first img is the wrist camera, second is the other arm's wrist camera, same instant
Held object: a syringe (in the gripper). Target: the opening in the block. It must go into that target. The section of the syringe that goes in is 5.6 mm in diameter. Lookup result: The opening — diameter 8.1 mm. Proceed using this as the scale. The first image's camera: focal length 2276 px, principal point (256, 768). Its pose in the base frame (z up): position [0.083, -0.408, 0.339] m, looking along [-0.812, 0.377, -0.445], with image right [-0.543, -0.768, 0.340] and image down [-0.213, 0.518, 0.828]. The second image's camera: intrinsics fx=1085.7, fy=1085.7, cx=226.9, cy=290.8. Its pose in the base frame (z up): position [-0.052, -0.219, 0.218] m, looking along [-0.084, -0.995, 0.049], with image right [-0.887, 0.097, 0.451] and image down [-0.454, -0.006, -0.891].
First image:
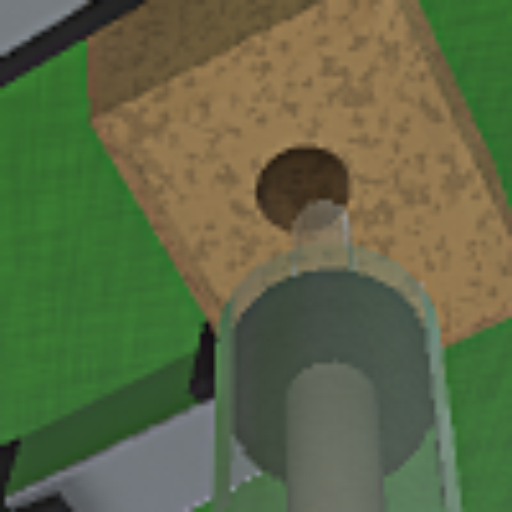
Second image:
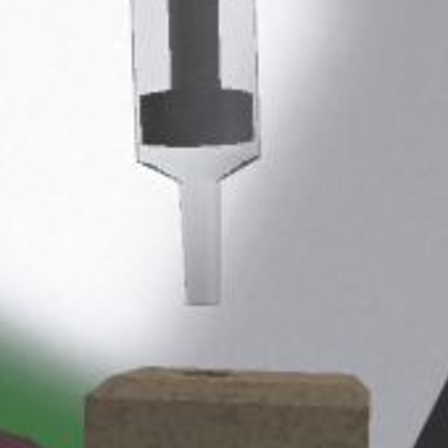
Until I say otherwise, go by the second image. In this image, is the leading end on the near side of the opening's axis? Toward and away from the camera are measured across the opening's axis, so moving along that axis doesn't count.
No

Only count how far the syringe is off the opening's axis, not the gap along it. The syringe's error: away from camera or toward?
Away from the camera.

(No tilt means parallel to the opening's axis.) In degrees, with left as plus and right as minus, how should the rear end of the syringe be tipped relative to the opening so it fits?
-4°

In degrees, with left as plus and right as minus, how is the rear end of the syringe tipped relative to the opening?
+4°

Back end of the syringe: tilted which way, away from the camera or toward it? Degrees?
Toward the camera, 3°

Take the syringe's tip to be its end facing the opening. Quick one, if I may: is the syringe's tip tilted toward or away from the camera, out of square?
Away

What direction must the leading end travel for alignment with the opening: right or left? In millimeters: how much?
0.8 mm right

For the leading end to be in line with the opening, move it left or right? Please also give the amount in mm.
0.8 mm right
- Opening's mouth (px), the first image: (303, 190)
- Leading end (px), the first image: (322, 225)
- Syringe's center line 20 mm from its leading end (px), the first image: (328, 348)
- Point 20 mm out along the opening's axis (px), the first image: (326, 309)
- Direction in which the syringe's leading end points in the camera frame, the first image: [0.00, -0.64, 0.77]
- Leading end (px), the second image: (203, 305)
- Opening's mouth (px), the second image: (207, 374)
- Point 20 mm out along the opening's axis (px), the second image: (211, 223)
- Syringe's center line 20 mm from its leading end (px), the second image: (198, 156)
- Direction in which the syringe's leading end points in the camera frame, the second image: [0.03, 1.00, 0.04]
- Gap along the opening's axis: 9.1 mm
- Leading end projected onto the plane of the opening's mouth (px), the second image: (201, 373)
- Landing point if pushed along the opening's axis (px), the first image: (311, 173)

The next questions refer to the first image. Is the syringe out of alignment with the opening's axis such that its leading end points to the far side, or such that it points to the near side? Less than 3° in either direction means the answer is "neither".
neither

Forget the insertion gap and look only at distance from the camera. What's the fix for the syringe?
Move it away from the camera.

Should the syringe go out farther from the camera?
Yes
